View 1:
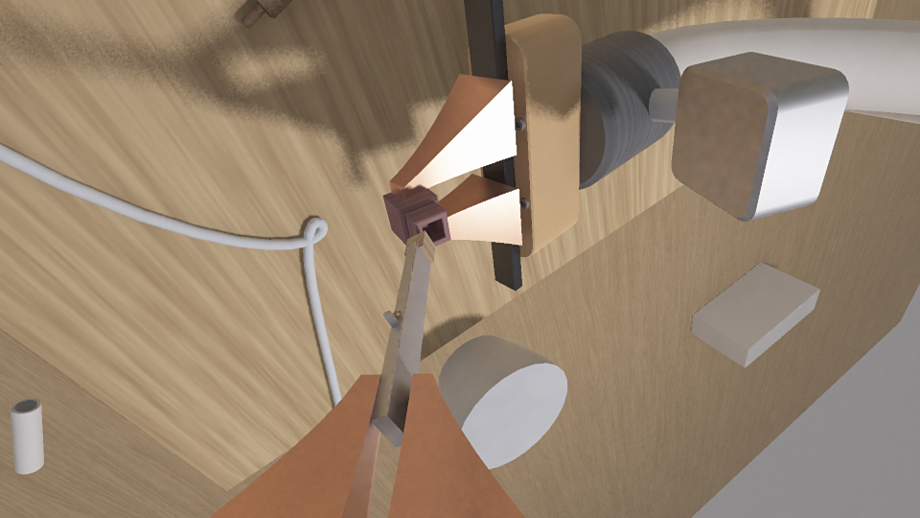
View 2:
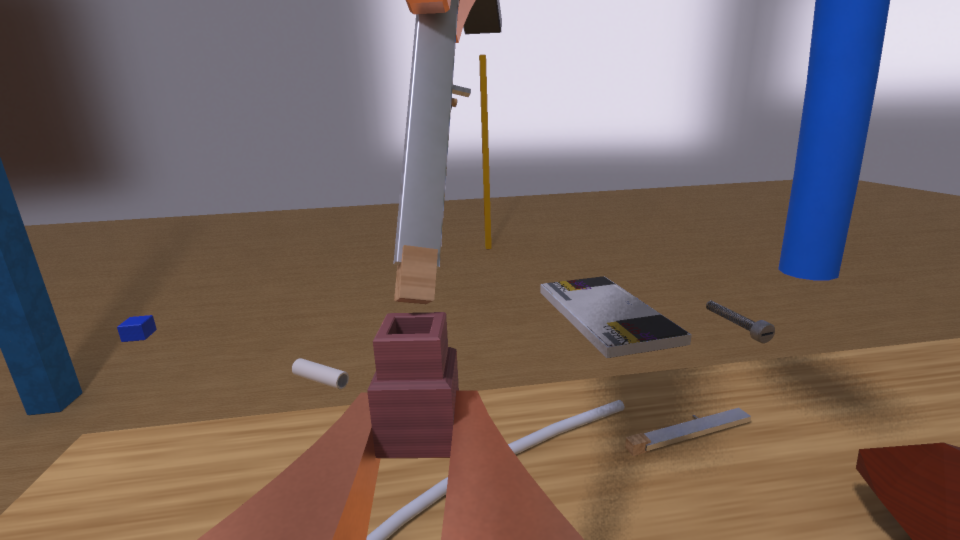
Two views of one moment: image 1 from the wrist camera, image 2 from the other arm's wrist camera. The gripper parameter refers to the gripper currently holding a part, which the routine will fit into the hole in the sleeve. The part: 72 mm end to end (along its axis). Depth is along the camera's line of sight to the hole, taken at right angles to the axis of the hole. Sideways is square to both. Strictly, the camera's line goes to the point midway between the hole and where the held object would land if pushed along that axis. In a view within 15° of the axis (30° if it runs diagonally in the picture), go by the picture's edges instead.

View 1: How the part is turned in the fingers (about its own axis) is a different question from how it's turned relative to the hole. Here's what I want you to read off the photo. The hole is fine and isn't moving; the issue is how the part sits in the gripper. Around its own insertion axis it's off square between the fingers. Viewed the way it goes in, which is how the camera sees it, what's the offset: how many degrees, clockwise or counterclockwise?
27 degrees counterclockwise
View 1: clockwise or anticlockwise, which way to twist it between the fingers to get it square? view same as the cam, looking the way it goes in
clockwise
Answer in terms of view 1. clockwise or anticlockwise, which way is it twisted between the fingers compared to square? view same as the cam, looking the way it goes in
anticlockwise
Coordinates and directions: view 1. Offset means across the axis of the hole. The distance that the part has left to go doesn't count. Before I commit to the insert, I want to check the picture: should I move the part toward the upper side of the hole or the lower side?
Move it toward the upper side in the picture.
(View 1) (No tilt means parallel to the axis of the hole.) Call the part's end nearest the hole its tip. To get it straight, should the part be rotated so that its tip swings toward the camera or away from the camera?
Toward the camera
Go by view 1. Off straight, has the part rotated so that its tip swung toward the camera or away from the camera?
Away from the camera
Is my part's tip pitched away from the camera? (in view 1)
Yes.
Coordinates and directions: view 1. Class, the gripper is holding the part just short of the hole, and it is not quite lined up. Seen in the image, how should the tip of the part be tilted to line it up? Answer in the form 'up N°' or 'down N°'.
down 23°
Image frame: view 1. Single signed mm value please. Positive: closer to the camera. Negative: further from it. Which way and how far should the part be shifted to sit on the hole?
-2.5
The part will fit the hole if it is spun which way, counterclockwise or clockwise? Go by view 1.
clockwise
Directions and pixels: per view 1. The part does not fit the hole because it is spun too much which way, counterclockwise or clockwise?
counterclockwise
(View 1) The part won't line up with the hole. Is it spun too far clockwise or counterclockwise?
It's spun 20° too far counterclockwise.
